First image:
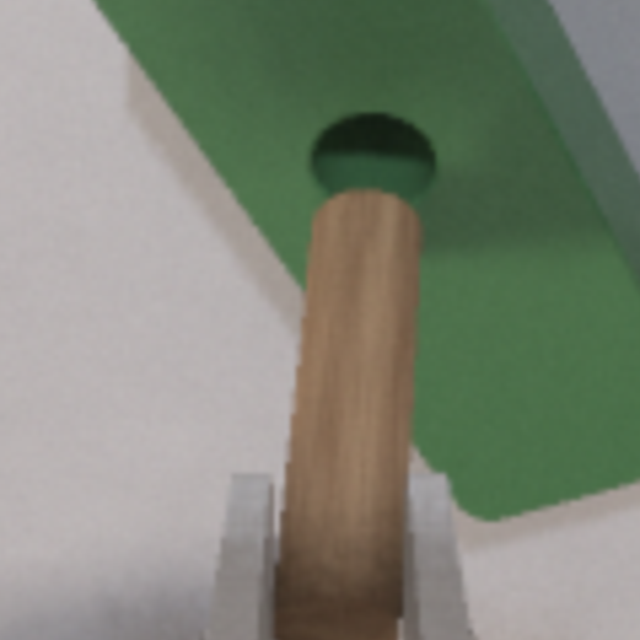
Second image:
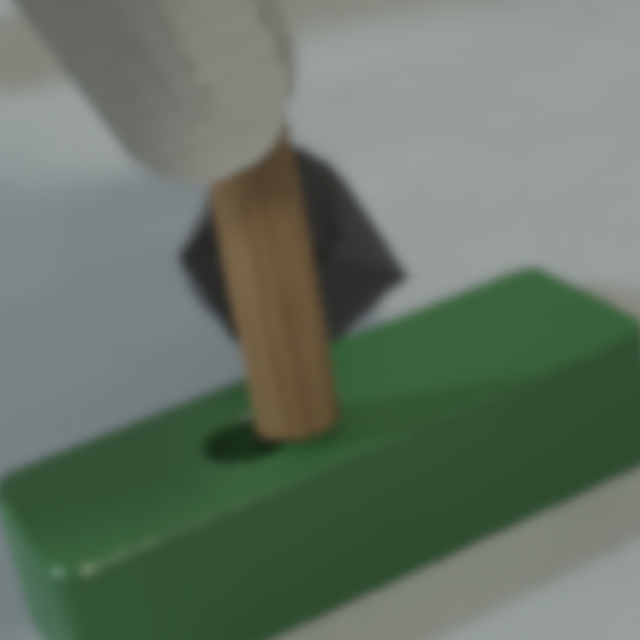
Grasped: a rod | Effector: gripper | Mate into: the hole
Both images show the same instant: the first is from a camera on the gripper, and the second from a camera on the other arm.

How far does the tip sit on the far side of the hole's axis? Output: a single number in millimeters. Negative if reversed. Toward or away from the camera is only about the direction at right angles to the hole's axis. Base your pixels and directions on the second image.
-1.6
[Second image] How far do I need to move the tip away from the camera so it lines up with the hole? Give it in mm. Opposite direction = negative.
1.6
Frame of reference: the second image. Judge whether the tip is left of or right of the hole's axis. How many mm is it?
right, 6.3 mm
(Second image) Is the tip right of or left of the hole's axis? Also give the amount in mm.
right, 6.3 mm
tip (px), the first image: (367, 230)
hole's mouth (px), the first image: (373, 165)
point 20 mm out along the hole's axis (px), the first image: (361, 315)
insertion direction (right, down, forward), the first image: [0.06, -0.72, 0.69]
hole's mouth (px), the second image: (249, 437)
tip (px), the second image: (298, 418)
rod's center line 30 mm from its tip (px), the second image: (256, 196)
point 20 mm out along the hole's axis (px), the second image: (214, 294)
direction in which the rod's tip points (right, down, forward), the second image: [0.12, 0.93, 0.35]
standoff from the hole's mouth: 1.7 mm
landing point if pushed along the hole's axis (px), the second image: (301, 430)
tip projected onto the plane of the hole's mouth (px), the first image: (368, 218)
